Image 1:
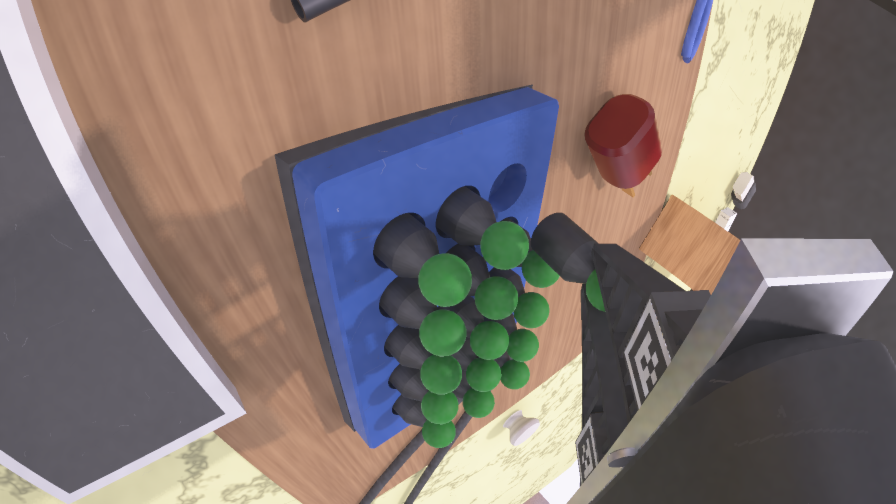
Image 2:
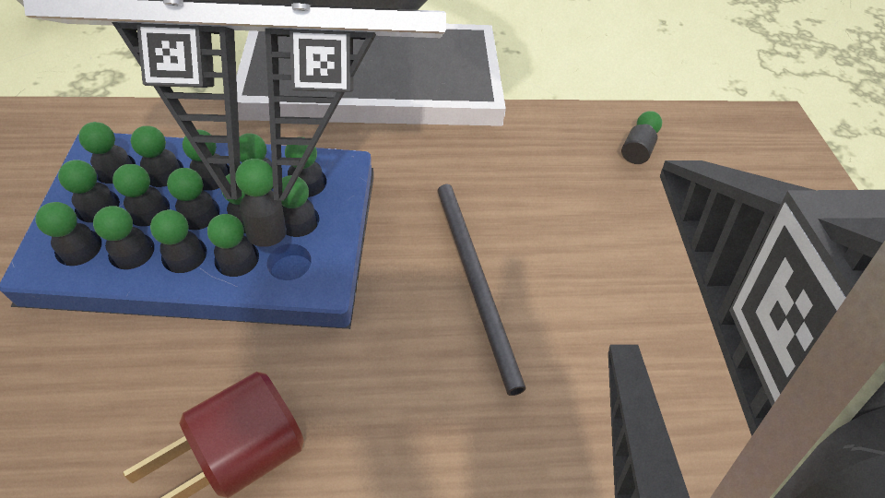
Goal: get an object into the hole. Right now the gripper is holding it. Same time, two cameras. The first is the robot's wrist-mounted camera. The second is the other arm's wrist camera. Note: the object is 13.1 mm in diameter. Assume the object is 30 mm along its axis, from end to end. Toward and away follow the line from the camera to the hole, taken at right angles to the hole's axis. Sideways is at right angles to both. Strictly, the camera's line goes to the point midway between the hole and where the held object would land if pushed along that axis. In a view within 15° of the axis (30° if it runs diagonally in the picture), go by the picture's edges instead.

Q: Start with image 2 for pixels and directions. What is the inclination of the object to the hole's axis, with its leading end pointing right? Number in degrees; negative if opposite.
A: -4.1

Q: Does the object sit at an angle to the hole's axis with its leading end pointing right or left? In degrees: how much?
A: left, 4.1°

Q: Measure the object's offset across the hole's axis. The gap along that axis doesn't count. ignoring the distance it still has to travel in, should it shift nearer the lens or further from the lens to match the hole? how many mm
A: nearer the lens, 2.3 mm

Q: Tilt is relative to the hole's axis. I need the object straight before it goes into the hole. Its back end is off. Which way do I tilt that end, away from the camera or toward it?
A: Toward the camera.

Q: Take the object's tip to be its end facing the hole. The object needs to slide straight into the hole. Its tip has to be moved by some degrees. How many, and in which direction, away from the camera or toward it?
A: 9.8 degrees, away from the camera.

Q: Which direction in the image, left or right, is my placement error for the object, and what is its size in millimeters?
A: Left, 4.6 mm

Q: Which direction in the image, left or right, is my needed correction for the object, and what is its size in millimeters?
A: Right, 4.6 mm
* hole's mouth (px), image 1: [508, 188]
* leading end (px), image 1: [548, 231]
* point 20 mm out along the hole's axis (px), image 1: [562, 223]
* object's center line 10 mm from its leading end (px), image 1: [572, 253]
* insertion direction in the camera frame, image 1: [-0.65, -0.52, 0.55]
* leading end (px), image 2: [266, 234]
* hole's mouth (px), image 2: [289, 261]
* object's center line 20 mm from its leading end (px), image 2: [257, 188]
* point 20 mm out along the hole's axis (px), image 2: [280, 229]
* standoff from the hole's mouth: 16.3 mm
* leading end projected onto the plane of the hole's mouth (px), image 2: [274, 260]
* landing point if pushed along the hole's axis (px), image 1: [505, 203]

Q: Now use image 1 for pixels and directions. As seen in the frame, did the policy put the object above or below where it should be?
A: Below

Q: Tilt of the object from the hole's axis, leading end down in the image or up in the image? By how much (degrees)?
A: up, 7.1°

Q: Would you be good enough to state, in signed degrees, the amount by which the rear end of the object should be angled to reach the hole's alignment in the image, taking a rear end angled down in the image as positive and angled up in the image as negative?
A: -7.1°

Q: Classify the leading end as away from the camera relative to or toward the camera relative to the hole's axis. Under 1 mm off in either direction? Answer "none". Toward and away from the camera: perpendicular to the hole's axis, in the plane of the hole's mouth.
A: away

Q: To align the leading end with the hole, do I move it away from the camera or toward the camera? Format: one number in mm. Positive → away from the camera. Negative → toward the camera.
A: -3.2

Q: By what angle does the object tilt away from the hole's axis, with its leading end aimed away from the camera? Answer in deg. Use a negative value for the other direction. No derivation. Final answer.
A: +7.9

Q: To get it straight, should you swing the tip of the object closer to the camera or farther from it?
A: closer
